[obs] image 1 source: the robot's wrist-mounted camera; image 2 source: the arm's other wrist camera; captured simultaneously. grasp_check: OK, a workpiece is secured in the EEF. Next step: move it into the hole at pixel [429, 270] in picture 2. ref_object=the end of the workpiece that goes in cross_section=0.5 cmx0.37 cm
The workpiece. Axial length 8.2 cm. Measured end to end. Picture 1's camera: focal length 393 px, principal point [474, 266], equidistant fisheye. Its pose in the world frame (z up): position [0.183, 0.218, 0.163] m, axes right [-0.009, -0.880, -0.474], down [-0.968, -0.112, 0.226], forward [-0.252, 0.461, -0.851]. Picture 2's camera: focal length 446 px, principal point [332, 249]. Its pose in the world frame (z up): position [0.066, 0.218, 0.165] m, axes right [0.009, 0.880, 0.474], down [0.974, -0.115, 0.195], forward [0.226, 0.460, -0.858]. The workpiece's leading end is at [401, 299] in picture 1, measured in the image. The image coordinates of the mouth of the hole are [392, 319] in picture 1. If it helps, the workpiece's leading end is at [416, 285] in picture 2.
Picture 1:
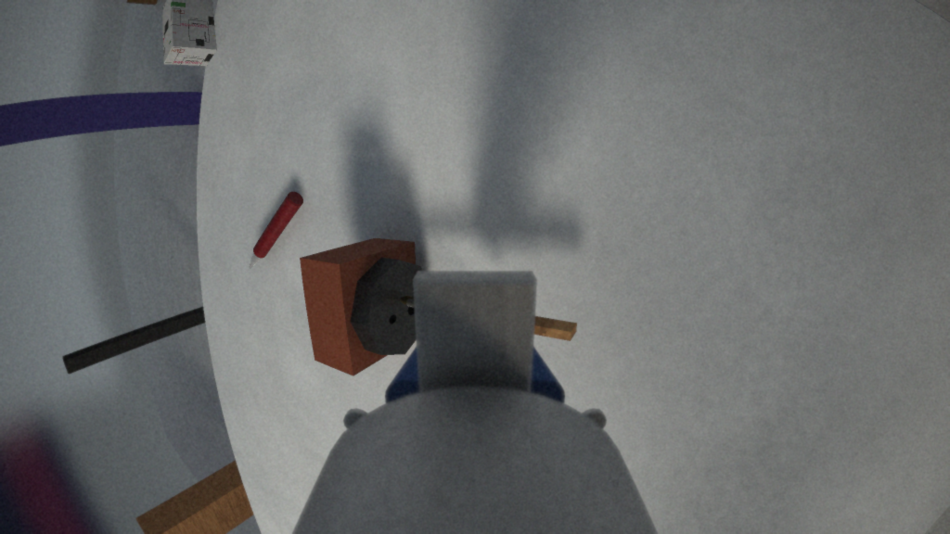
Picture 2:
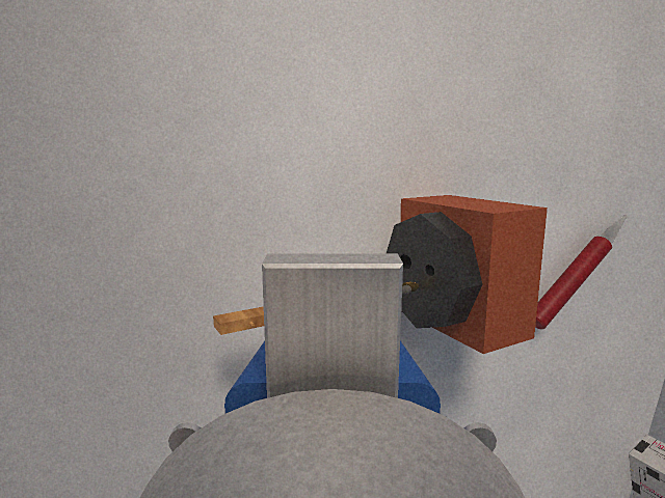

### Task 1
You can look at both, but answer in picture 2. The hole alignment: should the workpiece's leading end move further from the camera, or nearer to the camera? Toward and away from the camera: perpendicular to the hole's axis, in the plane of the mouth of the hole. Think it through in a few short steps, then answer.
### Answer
Picture 2: leading end at [416, 285], hole at [429, 270]
Picture 1: leading end at [401, 299], hole at [392, 319]
Let g be the gap along the axis, d the offset away from picture 2's camera, and s the offset downward in picture 2
s ≈ 5.1 mm
In picture 2 it looks 6.3 mm out along the axis: 0.78 g + 0.63 d - 0.01 s = 6.3
In picture 1 it looks -10.3 mm across the axis (down is positive): -0.76 d - 0.65 s = -10.3
Solving: g = 0.7 mm, d = 9.2 mm
So: nearer

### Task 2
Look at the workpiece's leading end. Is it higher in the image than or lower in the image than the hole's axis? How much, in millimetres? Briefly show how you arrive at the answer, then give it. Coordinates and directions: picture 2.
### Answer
Leading end at [416, 285], hole at [429, 270]
Gap along the axis ≈ 0.7 mm
Pushed straight in, it lands at [418, 285]
Its miss has a component of 12.7 px toward the bottom of the picture
Scale that way ≈ 2.5 px/mm
Offset = 12.7 / 2.5 = 5.1 mm
So: lower, 5.1 mm

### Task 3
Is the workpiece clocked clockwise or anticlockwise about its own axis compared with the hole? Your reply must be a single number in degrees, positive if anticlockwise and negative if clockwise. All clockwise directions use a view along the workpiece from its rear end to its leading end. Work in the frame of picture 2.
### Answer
2

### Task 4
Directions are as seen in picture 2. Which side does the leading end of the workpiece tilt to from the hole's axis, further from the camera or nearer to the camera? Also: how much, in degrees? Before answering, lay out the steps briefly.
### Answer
If it were straight, the workpiece would be seen about 53° from end-on
It's seen about 52° from end-on
Its rear end leans 53 - 52 = 1° nearer to the camera, so its leading end points further from the camera
So: further, 1°
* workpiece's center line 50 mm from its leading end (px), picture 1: [497, 318]
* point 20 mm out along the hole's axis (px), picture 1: [427, 327]
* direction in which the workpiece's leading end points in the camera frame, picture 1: [-0.87, -0.11, 0.47]
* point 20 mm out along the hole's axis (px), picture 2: [388, 277]
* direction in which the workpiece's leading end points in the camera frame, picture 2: [0.87, -0.12, 0.47]
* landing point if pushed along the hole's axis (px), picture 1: [400, 298]

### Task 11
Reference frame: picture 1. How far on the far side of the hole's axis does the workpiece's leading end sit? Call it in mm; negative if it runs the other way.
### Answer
2.5

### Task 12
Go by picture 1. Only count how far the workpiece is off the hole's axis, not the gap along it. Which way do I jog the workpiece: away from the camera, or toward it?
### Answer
toward
